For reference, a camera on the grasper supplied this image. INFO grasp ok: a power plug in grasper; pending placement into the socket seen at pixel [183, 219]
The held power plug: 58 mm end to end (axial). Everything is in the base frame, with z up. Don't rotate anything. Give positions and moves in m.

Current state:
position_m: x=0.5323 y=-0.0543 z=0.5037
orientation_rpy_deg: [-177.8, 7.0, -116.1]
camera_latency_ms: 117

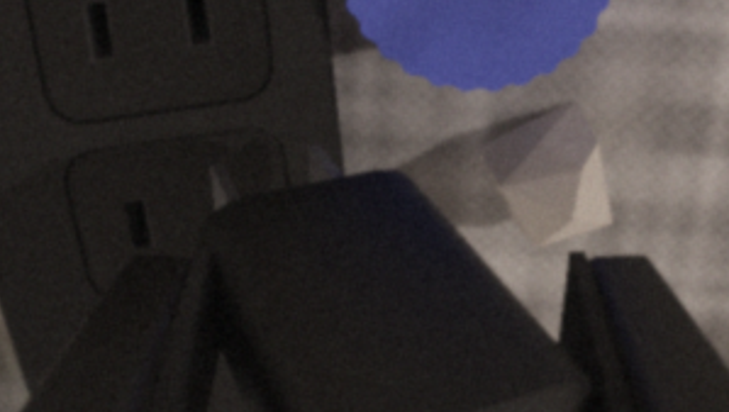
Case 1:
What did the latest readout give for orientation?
[-177.8, 7.0, -116.1]
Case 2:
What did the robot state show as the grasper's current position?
x=0.5323 y=-0.0543 z=0.5037
